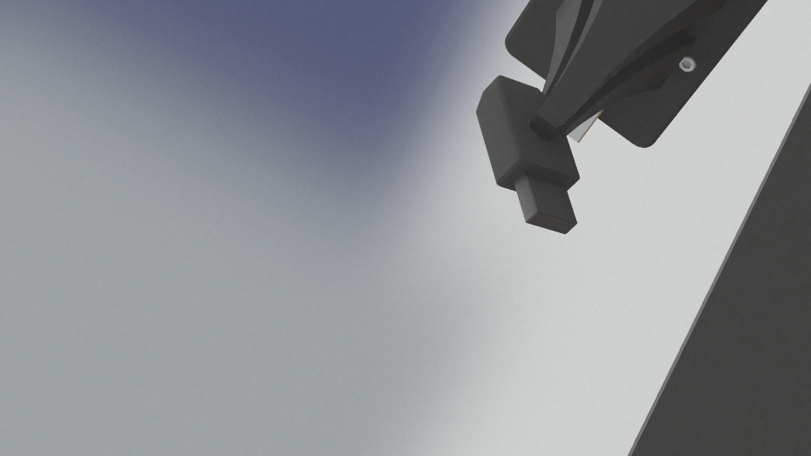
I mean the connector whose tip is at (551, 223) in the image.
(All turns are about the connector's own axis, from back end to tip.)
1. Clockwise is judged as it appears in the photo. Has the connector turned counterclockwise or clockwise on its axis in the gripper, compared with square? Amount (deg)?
Clockwise, 10°
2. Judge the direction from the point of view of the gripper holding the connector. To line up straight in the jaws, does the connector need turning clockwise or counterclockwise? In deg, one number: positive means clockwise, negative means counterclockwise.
+10
